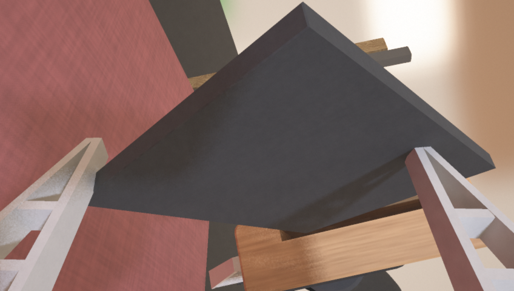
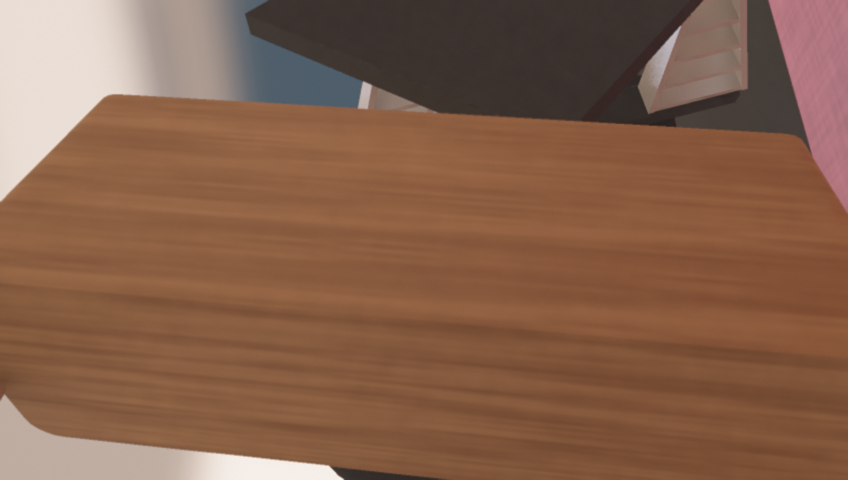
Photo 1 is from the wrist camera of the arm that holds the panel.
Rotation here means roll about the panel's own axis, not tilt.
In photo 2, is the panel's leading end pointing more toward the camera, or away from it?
Toward

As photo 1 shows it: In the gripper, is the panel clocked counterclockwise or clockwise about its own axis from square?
Counterclockwise
